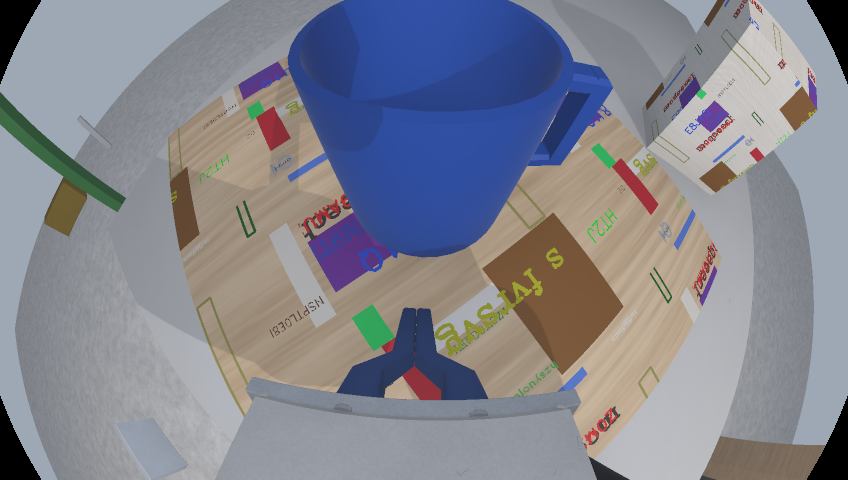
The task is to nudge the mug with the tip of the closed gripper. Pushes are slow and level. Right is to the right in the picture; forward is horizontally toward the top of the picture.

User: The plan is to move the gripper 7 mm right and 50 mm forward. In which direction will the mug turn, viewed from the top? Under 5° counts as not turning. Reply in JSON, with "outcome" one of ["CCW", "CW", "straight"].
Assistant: {"outcome": "straight"}

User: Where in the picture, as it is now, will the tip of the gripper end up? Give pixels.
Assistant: [433, 208]

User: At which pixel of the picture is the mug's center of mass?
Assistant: [442, 135]
